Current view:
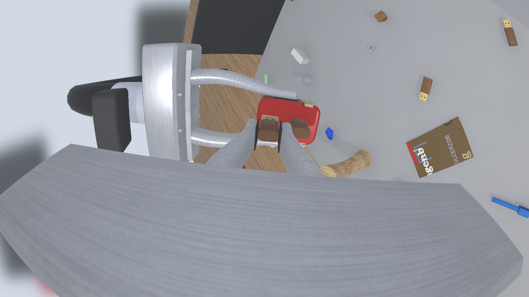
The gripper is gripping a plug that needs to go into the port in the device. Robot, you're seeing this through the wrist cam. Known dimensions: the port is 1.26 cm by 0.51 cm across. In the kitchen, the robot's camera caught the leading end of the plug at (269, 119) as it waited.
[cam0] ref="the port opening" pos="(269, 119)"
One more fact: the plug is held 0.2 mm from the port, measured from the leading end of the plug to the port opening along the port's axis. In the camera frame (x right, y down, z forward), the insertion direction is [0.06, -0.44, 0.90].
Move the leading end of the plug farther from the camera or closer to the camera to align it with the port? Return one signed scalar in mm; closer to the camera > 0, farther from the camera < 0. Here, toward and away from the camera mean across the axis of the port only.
0.0
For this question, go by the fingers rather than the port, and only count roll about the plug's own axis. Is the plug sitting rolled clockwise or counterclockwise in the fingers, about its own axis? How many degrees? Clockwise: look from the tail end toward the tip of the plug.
0.0 degrees
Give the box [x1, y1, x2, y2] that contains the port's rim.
[262, 115, 277, 123]
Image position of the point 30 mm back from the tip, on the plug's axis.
(268, 132)
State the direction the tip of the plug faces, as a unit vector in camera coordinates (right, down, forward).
[0.06, -0.46, 0.89]
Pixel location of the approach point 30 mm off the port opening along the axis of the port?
(268, 132)
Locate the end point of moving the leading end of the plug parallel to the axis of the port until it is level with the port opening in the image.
(269, 119)
